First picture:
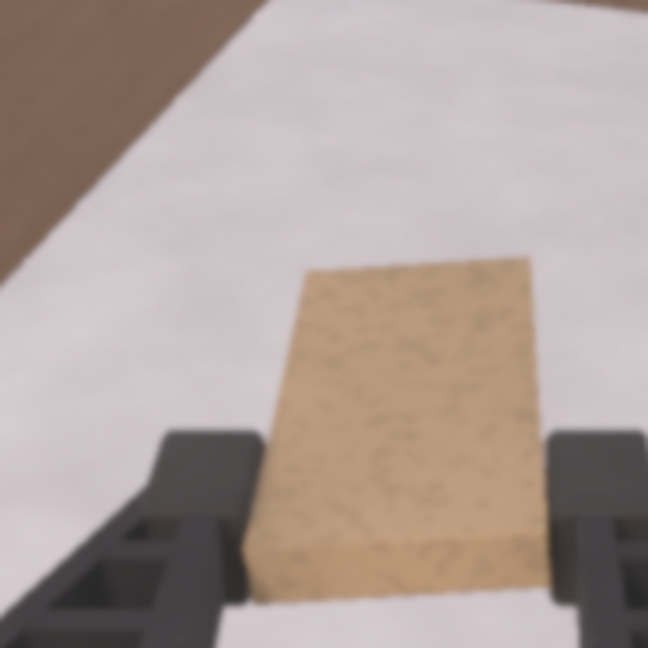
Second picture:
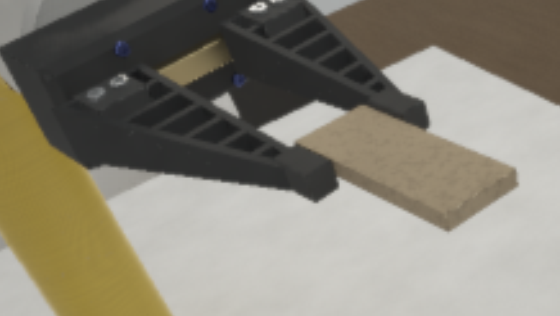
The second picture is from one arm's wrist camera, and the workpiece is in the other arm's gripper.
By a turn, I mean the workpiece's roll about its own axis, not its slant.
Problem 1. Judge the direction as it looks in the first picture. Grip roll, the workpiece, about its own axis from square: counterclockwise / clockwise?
counterclockwise
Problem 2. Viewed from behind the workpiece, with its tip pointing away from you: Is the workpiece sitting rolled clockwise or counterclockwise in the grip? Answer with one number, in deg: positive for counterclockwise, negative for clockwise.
4
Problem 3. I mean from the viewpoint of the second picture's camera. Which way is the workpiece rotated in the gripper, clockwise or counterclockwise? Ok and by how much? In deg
clockwise, 4 degrees
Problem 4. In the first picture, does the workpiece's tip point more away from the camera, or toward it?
away
